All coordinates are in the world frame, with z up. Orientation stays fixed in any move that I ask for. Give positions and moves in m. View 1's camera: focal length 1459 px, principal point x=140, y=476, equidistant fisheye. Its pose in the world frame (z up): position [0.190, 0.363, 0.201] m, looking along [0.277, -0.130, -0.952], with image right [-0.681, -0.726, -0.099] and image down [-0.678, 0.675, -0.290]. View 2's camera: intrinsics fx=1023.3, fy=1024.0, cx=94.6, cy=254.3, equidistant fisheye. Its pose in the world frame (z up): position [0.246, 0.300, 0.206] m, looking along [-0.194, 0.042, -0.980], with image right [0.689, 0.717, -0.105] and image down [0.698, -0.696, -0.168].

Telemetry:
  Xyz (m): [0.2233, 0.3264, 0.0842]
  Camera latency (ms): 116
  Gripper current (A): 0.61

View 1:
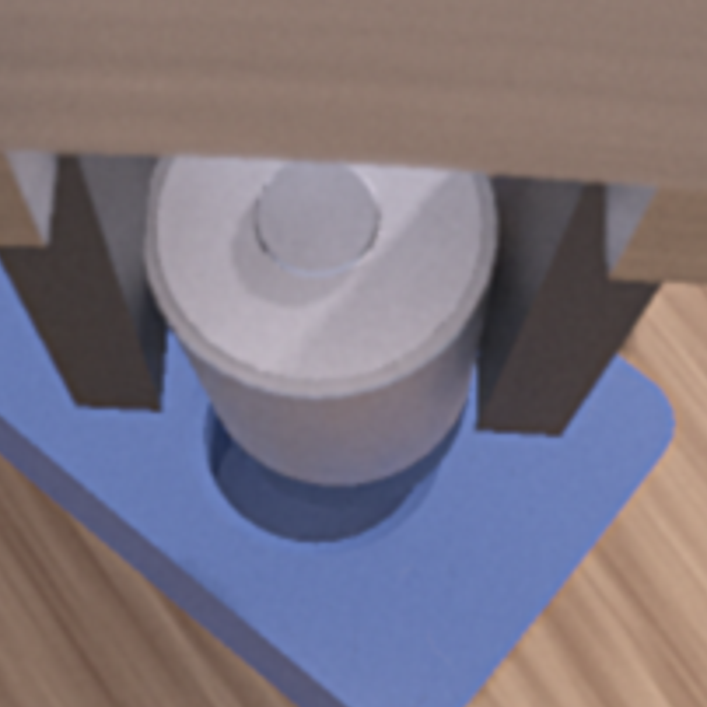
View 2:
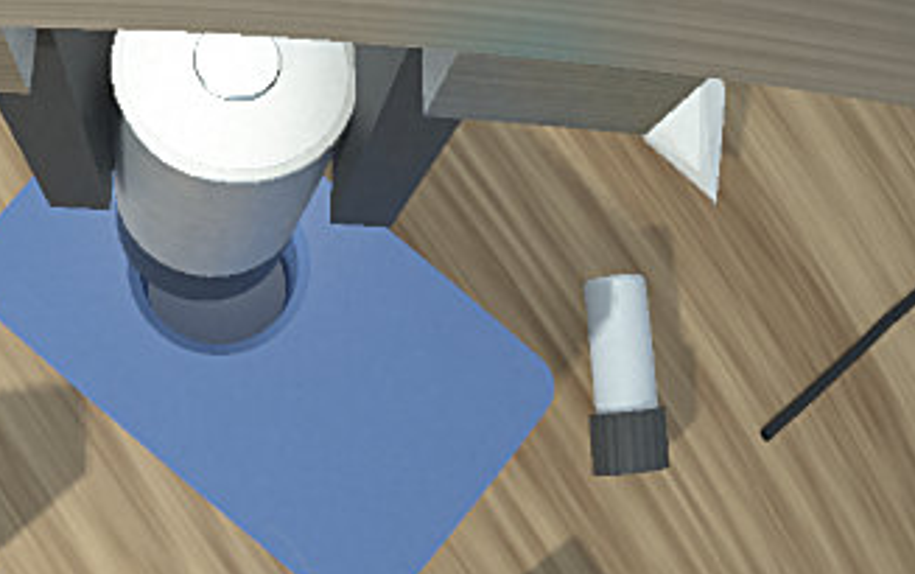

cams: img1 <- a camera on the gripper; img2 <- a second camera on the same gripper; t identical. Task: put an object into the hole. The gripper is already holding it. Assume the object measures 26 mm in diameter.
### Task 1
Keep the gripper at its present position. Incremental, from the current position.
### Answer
[0.0000, 0.0000, 0.0000]
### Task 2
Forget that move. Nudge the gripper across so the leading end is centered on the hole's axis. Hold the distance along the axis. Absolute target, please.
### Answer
[0.2274, 0.3260, 0.0842]
